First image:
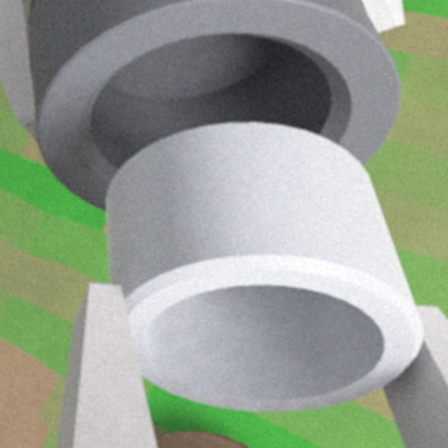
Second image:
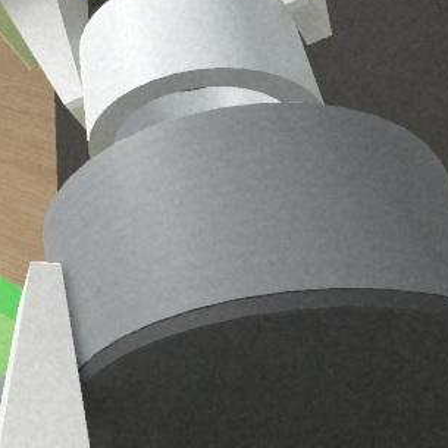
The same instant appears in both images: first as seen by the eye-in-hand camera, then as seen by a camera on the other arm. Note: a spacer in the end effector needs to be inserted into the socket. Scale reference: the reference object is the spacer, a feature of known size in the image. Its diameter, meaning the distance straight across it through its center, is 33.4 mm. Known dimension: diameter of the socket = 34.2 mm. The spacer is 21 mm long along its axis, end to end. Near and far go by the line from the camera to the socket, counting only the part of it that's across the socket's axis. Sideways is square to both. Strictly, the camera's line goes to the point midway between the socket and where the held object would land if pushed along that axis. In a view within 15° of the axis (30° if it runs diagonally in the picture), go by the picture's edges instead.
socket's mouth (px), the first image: (209, 128)
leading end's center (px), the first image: (233, 207)
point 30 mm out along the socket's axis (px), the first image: (259, 308)
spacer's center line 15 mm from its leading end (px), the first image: (251, 304)
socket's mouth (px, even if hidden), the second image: (232, 226)
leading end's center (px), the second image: (204, 142)
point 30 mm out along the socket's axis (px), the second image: (182, 69)
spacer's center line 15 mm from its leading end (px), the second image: (187, 67)
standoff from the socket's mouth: 15 mm
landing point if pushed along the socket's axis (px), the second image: (231, 226)
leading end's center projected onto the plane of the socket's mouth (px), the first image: (210, 127)

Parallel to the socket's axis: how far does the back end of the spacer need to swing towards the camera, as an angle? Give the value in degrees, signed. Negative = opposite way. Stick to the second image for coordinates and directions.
-2
